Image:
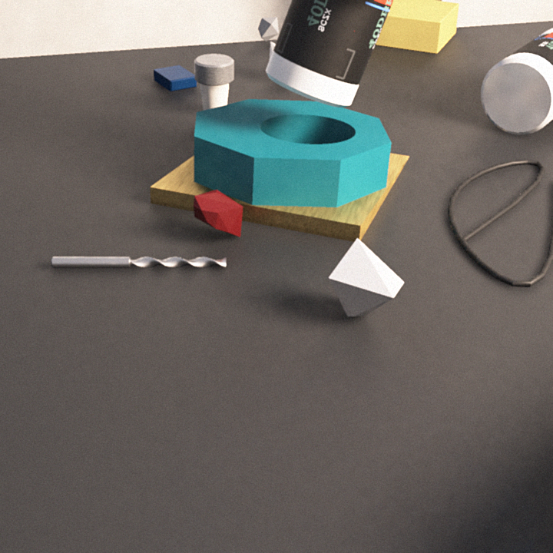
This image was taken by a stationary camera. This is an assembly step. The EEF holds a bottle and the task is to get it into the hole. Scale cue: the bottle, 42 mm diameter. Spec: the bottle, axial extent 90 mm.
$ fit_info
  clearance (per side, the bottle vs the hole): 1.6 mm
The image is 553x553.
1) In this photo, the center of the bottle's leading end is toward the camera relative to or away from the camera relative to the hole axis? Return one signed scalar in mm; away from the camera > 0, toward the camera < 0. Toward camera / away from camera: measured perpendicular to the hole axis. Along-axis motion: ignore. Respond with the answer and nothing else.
-0.7
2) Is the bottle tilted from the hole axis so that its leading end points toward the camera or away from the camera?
Toward
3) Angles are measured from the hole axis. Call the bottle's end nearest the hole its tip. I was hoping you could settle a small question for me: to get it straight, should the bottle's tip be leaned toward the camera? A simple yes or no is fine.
No
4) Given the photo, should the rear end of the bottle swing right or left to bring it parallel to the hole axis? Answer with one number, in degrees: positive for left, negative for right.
17.8
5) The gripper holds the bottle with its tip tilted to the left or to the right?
The tip is tilted to the left.
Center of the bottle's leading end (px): [306, 91]
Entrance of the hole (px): [307, 128]
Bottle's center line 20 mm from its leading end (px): [323, 49]
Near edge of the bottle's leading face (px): [307, 98]
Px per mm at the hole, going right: 2.1
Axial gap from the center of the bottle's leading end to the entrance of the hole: 18.1 mm
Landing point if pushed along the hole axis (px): [304, 129]
